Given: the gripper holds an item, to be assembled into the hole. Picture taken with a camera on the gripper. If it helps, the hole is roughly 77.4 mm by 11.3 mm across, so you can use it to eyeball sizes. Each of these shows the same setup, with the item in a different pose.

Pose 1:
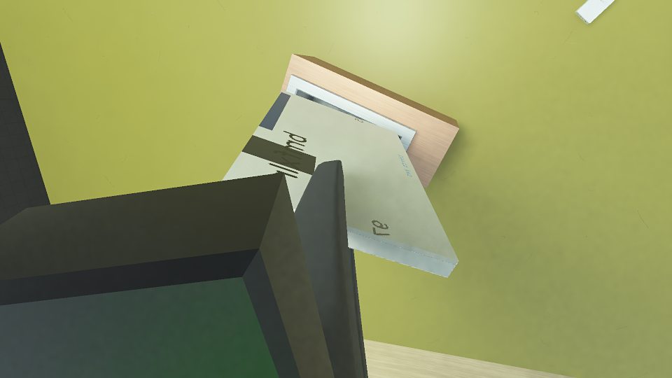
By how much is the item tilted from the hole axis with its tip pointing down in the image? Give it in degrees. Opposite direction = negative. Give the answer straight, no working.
-15
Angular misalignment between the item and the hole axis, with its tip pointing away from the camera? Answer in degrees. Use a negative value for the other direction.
11
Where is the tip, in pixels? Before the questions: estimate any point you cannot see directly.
[339, 116]
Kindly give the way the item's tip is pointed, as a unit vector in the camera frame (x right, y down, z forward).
[0.00, -0.47, 0.88]

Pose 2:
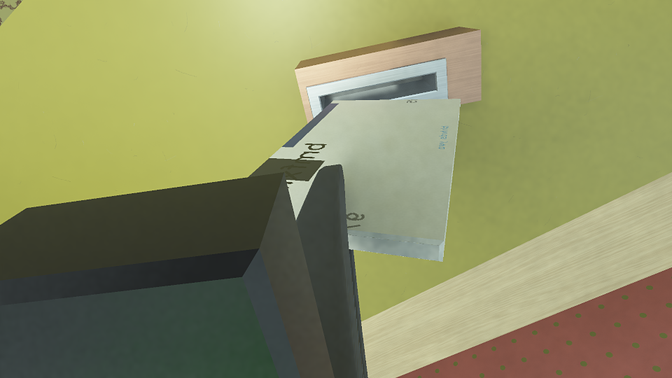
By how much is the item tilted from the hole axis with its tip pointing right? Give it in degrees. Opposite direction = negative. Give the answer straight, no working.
19
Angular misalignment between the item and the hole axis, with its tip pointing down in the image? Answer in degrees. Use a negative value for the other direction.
-4
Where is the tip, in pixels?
[393, 105]
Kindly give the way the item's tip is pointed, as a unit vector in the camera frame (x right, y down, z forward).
[0.32, -0.51, 0.80]

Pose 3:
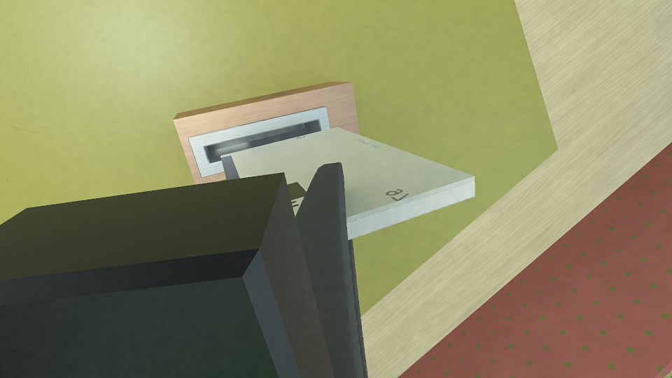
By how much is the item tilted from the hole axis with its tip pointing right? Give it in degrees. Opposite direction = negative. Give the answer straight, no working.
0
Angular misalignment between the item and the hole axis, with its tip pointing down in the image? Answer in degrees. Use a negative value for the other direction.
0
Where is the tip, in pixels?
[282, 146]
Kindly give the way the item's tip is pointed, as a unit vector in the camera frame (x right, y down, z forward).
[-0.35, -0.30, 0.89]

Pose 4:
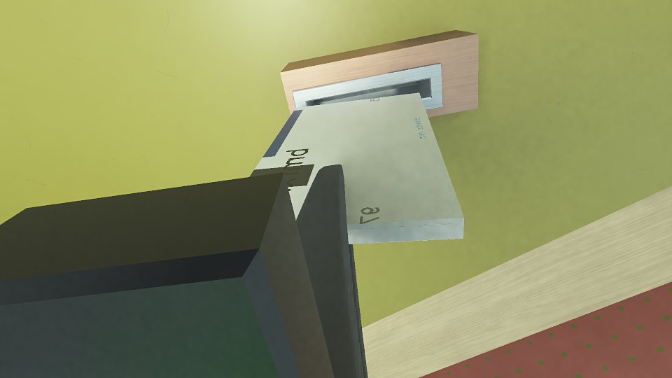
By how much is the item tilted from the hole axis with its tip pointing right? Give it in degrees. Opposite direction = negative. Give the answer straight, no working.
6
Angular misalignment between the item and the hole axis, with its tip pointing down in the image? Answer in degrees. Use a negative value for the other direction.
-3
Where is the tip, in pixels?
[356, 105]
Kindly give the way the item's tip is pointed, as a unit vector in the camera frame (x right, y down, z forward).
[0.11, -0.52, 0.85]

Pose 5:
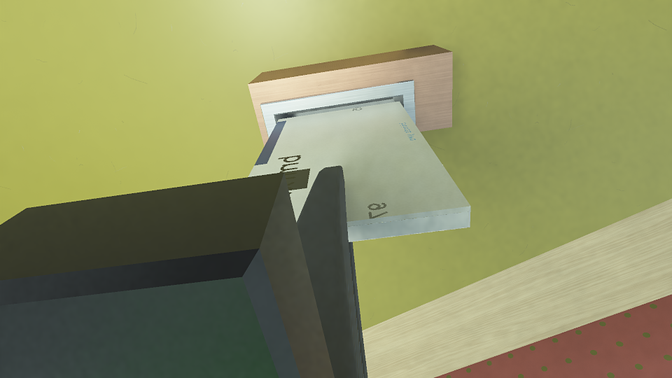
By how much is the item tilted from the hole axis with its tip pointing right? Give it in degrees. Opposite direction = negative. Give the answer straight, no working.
0
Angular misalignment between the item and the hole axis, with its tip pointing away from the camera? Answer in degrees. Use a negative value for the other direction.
0
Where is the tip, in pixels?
[339, 115]
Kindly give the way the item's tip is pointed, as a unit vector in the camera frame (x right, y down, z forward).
[0.00, -0.47, 0.88]

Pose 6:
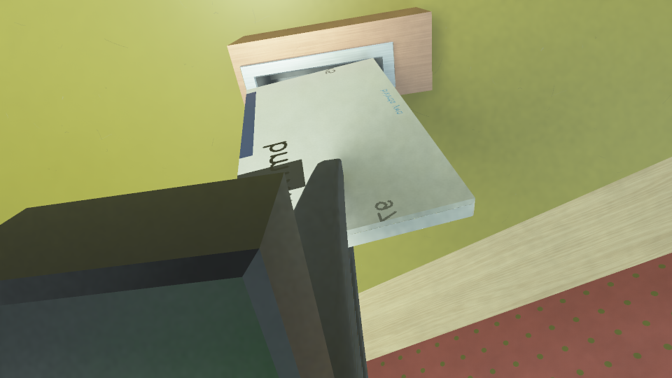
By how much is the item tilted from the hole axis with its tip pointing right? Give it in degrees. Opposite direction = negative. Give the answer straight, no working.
-9
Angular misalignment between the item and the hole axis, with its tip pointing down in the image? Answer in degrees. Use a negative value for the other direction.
-8
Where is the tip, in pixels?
[311, 79]
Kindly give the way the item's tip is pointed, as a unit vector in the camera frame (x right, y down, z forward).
[-0.16, -0.63, 0.76]

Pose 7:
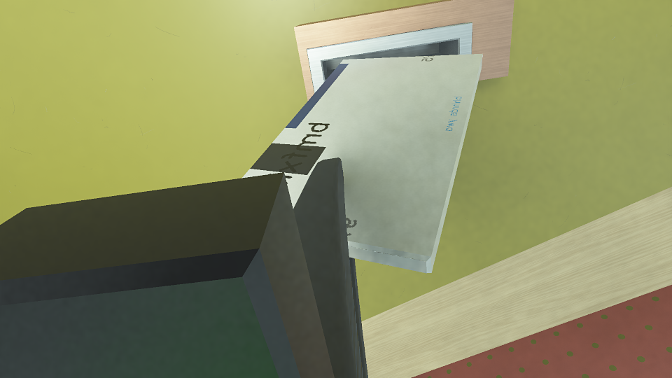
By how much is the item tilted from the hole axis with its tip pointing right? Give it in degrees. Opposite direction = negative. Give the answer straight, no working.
22
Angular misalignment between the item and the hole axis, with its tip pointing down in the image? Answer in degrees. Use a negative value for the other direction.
-17
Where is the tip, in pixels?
[408, 62]
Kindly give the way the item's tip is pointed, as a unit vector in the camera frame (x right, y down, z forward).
[0.37, -0.67, 0.64]

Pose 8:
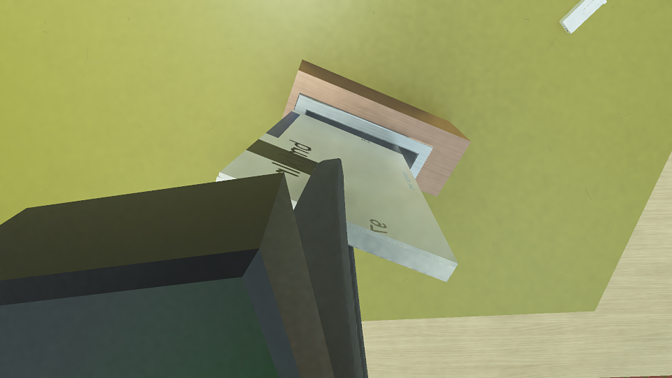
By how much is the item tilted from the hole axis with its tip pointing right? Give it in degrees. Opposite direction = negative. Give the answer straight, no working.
3
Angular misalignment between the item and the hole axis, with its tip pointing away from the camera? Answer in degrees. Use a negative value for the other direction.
8
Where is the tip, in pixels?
[346, 137]
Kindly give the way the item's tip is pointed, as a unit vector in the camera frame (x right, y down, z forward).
[0.04, -0.37, 0.93]
